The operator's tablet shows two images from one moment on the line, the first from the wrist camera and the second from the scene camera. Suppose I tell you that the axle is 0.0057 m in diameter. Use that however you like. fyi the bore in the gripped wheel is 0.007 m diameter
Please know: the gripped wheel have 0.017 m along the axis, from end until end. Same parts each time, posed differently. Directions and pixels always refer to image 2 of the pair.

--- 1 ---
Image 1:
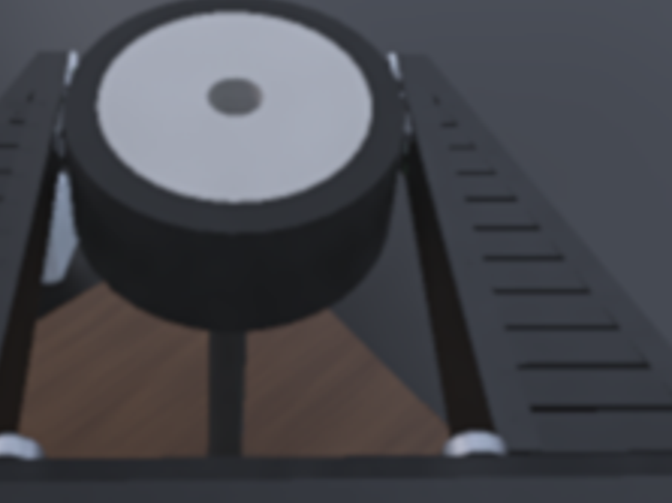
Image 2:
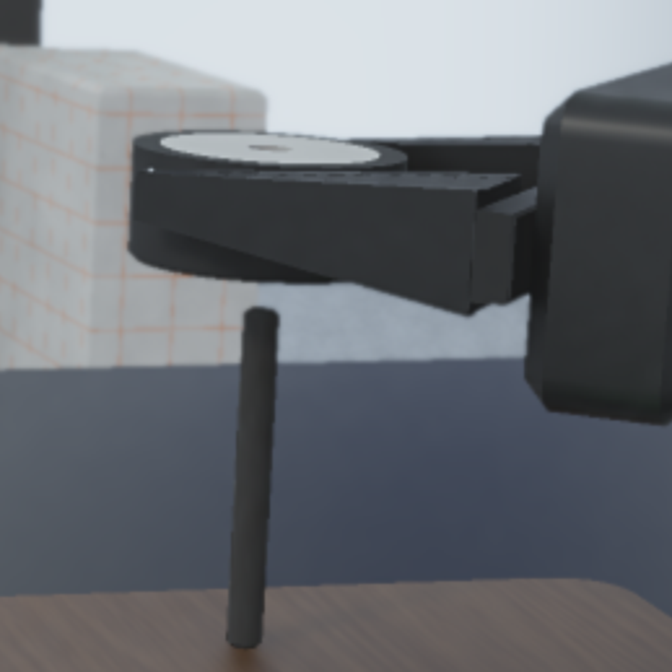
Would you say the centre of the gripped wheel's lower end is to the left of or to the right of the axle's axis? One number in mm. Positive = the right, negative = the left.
0
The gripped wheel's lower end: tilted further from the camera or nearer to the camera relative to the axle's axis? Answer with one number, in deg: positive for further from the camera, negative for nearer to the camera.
0.0

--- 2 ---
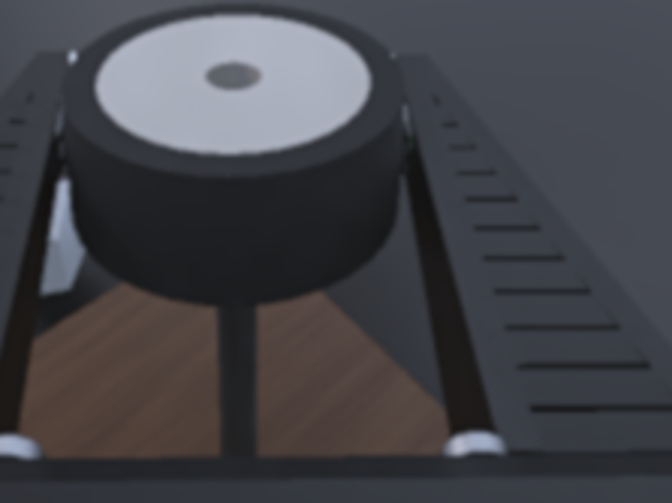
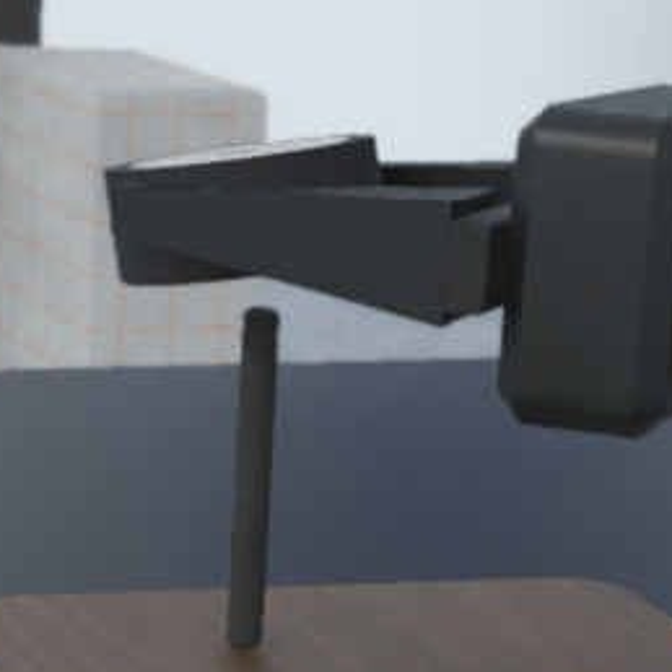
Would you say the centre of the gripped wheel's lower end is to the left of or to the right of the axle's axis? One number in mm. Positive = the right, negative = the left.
-1
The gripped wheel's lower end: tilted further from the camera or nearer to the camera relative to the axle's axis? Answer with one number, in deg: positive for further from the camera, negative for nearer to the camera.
-4.2

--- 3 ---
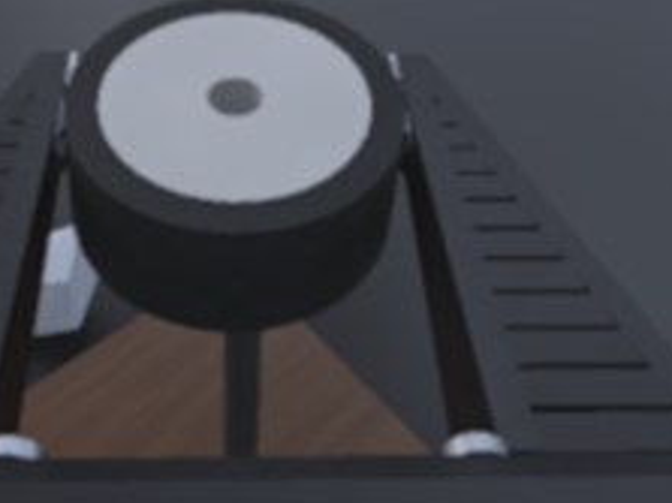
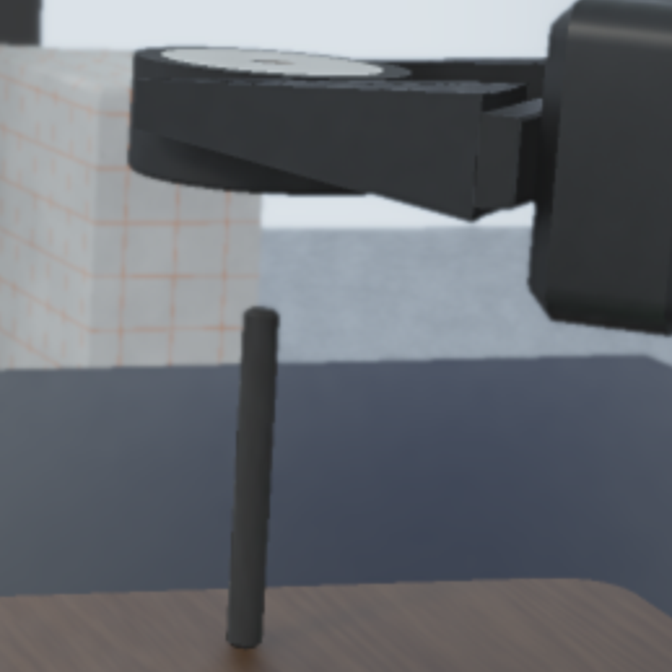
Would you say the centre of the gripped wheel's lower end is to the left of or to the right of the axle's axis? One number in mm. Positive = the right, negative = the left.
-1
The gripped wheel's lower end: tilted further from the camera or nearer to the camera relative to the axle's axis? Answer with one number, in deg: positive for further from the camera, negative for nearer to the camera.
-0.3

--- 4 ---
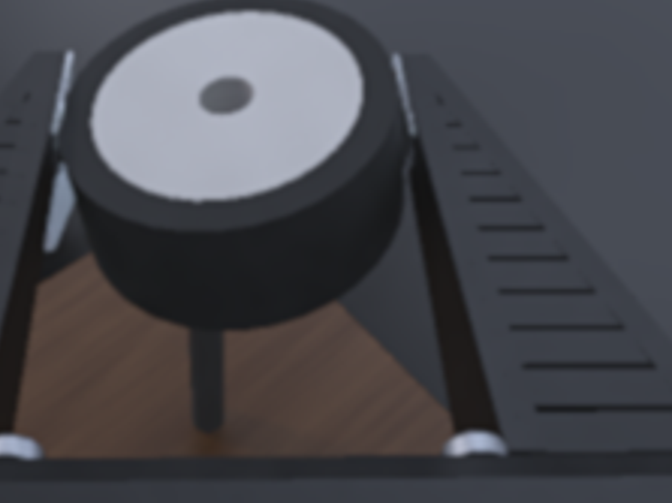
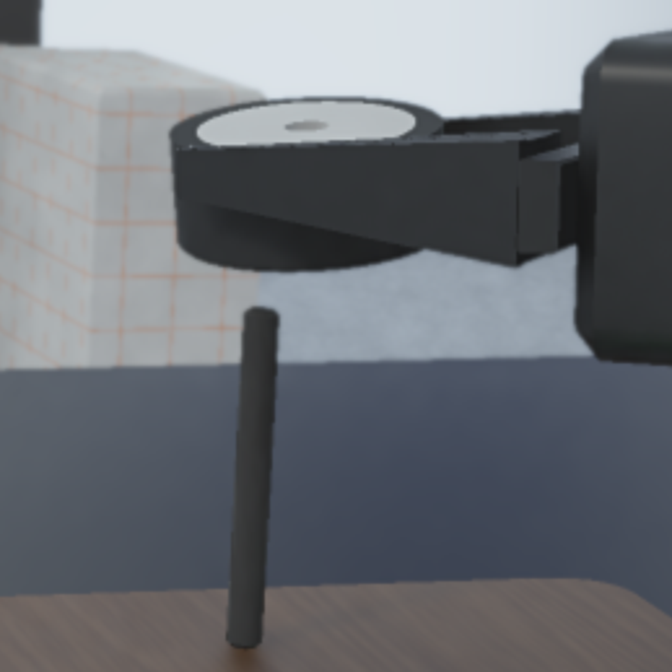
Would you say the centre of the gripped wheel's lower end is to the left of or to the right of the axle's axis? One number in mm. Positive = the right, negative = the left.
7
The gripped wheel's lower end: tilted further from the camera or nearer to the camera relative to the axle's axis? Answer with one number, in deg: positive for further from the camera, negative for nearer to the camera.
6.4
